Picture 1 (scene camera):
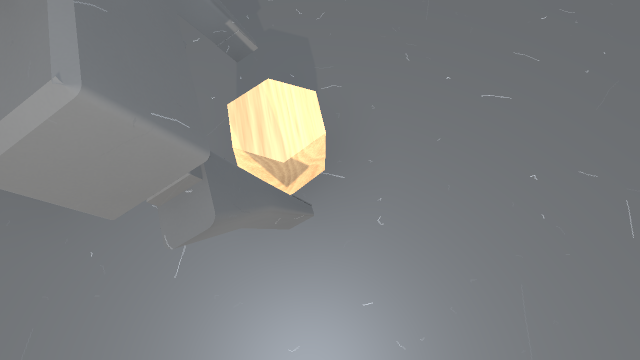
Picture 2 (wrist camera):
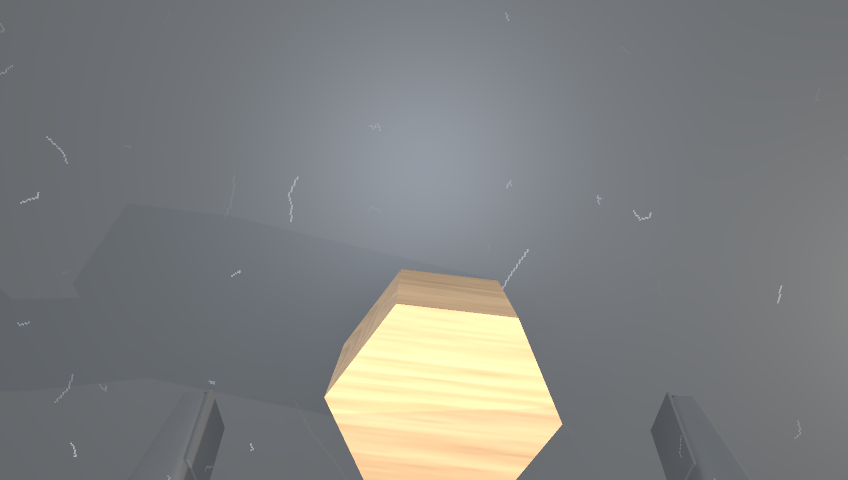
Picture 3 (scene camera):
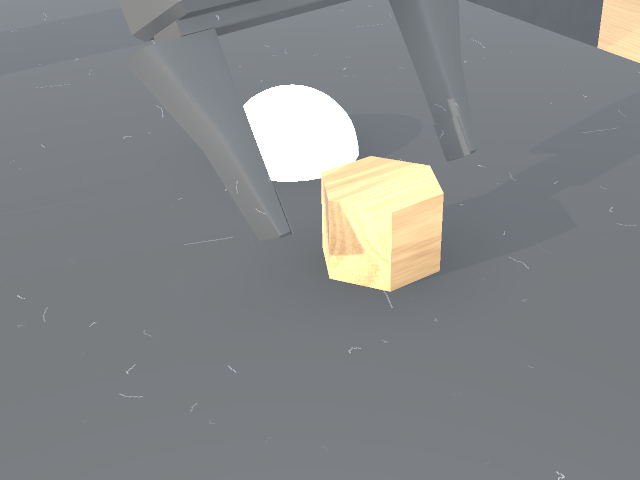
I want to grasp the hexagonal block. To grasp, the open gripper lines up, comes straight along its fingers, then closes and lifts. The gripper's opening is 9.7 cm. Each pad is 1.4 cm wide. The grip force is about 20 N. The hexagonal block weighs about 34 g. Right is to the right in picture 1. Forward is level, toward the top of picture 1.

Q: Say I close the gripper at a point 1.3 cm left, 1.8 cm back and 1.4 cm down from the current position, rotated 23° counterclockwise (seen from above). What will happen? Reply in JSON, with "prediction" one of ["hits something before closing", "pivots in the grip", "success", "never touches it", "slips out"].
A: {"prediction": "slips out"}
